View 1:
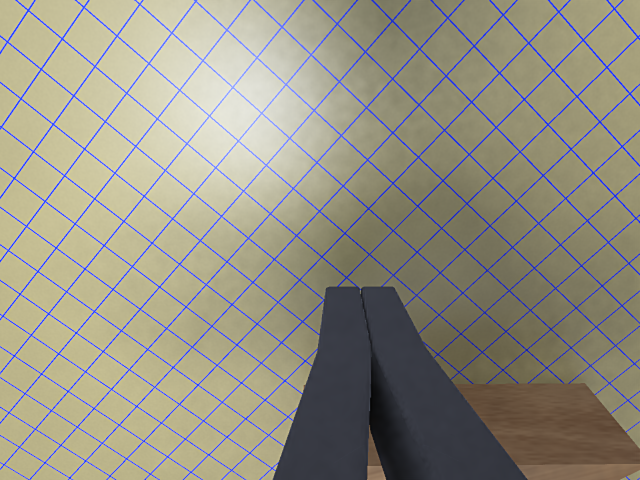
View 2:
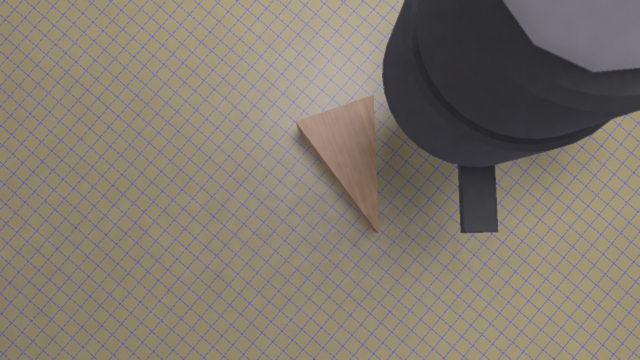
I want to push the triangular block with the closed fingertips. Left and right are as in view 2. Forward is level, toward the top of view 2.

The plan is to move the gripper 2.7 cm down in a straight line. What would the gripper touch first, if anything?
The table
